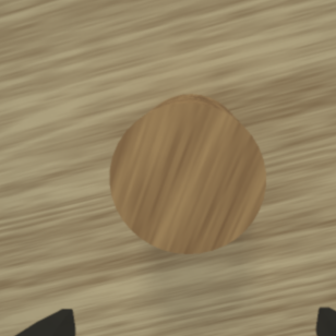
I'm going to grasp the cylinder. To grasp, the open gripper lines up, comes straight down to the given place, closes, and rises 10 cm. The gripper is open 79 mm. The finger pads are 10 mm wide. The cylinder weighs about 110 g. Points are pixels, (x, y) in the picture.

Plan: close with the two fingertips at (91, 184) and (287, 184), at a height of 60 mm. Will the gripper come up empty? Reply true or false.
false
